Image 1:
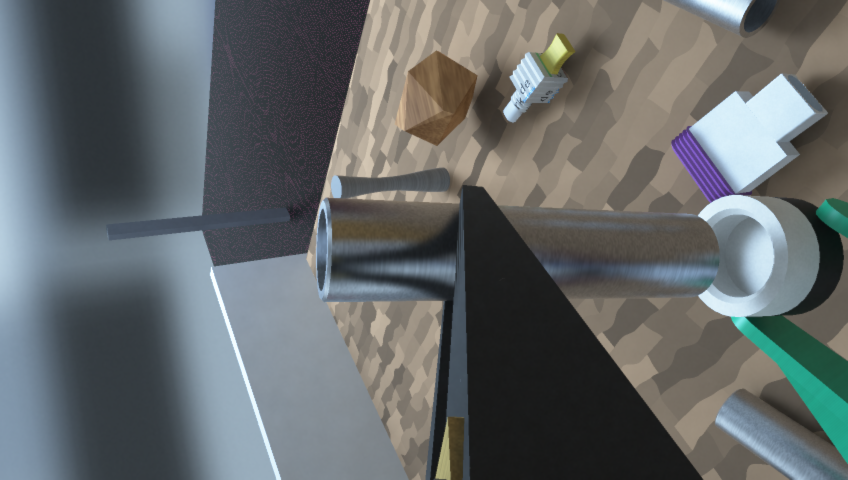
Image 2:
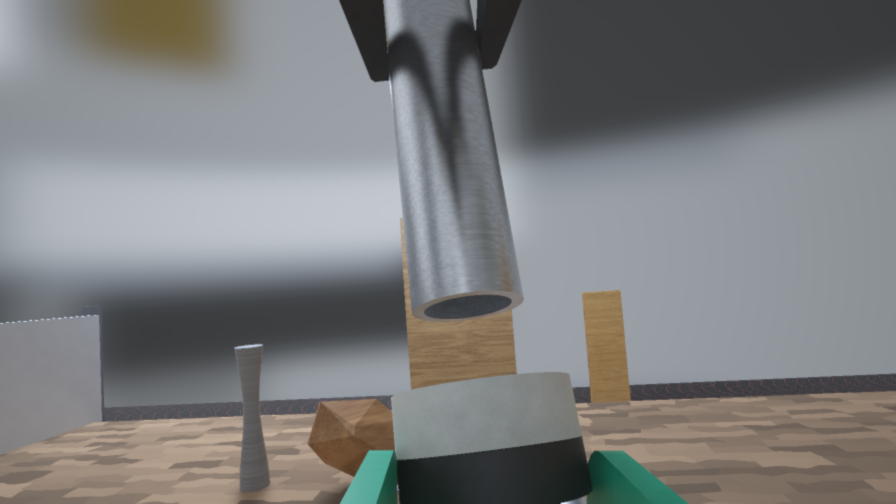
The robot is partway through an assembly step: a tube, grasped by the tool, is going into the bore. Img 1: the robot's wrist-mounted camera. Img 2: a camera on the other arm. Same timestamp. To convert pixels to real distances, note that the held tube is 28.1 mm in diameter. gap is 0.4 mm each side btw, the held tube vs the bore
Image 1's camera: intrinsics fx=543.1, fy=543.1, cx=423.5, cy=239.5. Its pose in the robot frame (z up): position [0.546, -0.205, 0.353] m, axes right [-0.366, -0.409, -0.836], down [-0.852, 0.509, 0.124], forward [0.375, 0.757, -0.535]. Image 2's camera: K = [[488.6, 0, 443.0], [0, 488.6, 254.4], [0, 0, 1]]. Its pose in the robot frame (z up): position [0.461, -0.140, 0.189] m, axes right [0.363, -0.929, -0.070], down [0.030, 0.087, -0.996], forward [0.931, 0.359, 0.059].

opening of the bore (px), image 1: [731, 255]
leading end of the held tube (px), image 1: [685, 255]
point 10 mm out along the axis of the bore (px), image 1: [708, 255]
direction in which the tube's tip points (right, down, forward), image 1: [0.95, 0.02, 0.30]
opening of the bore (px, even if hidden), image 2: [479, 387]
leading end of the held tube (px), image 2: [467, 307]
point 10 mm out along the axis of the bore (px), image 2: [473, 345]
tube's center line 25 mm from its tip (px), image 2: [455, 217]
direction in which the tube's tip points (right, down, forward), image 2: [0.12, 0.93, -0.35]
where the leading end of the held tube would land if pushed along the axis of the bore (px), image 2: [479, 387]
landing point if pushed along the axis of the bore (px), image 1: [731, 256]
